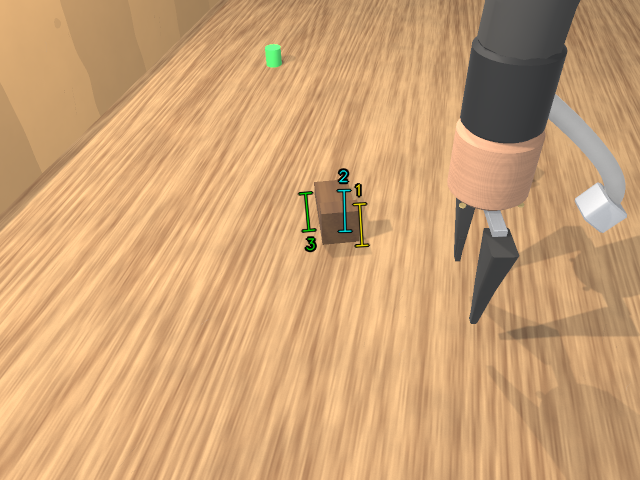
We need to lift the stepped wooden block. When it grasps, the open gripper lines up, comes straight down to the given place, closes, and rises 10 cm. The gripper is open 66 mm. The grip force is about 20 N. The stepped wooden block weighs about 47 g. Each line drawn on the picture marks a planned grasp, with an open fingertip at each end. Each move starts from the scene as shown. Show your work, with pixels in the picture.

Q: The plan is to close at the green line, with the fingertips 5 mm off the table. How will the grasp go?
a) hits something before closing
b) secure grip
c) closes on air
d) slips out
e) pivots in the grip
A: Open fingertips: (305, 193) and (308, 230)
Way in: clear.
Between the pads: nothing. They close 8 mm to the side of it.
Answer: c

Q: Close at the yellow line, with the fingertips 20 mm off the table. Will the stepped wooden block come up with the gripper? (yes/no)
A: Open fingertips: (362, 245) and (359, 204)
Way in: clear.
The fingers overlap it by 22 mm from their tips.
They only catch its edge, so the first finger pushes it aside.
Answer: no
